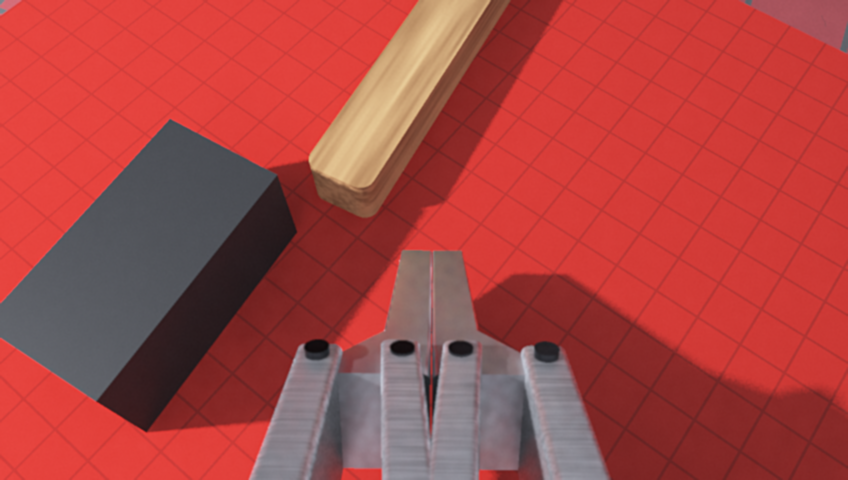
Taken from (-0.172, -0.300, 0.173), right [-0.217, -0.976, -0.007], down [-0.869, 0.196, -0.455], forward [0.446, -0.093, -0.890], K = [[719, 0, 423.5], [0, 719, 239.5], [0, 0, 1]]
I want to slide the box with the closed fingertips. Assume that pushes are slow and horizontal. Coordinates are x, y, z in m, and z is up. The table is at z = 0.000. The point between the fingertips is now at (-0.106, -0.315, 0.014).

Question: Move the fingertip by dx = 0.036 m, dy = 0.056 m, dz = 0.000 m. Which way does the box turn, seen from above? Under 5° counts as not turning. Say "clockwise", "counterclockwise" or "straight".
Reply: counterclockwise

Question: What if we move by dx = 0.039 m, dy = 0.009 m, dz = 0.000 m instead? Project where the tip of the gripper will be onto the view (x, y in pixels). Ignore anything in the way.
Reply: (367, 164)

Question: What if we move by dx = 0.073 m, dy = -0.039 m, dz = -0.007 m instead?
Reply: (504, 53)

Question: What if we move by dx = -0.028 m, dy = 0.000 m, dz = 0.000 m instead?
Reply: (459, 403)
